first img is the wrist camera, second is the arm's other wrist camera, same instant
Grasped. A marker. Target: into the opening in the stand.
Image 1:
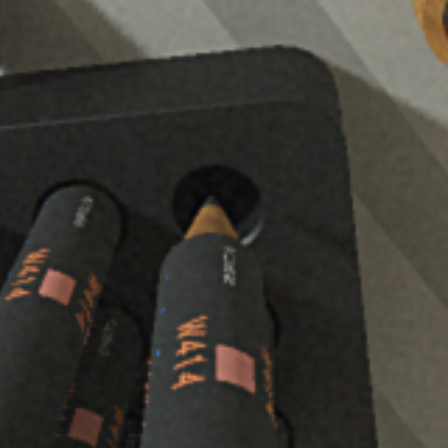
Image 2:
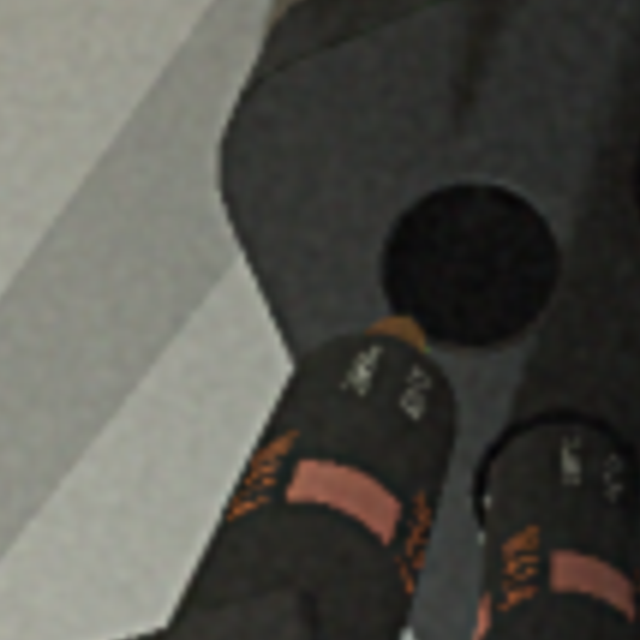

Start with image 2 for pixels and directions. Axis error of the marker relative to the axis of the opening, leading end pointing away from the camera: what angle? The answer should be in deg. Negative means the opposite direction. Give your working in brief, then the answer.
If it were straight, the marker would be seen about 21° from end-on
It's seen about 19° from end-on
Its tail end leans 21 - 19 = 2° nearer to the camera, so its leading end points further from the camera
So: 2

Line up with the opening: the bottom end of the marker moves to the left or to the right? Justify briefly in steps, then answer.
Leading end at (406, 316), opening at (472, 268)
Gap along the axis ≈ 8.3 mm
Pushed straight in, it lands at (411, 285)
Its miss has a component of 58.0 px to the left
Scale that way ≈ 10.38 px/mm
Offset = 58.0 / 10.38 = 5.6 mm
So: right

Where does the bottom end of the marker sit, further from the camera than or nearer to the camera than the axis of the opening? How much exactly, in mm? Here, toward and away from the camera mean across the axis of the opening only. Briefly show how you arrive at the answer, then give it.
Image 2: leading end at (406, 316), opening at (472, 268)
Image 1: leading end at (211, 200), opening at (216, 209)
Let g be the gap along the axis, d the offset away from image 2's camera, and s the offset to the right in image 2
s ≈ -5.6 mm
In image 2 it looks 4.8 mm out along the axis: 0.34 g + 0.94 d + 0.04 s = 4.8
In image 1 it looks -1.4 mm out along the axis: 0.47 g - 0.21 d + 0.86 s = -1.4
Solving: g = 8.3 mm, d = 2.3 mm
So: 2.3 mm further

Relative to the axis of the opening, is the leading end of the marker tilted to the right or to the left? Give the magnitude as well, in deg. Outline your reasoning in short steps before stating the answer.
Leading end at (406, 316)
50 mm back along its center line: (326, 530)
If it were straight, that would be at (366, 562)
The difference has a component of 43.6 px to the left
At about 13.67 px/mm, that's 43.6 / 13.67 = 3.2 mm
Its tail end leans asin(3.2 / 50) = 4° that way, so its leading end points to the right
So: 4 degrees right
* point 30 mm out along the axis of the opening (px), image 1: (204, 302)
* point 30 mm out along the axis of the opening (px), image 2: (461, 390)
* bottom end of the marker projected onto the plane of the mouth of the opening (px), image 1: (215, 178)

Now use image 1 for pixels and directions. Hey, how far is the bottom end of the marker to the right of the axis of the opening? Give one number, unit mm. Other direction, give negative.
-1.1

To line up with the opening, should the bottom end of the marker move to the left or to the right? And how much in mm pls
1.1 mm right
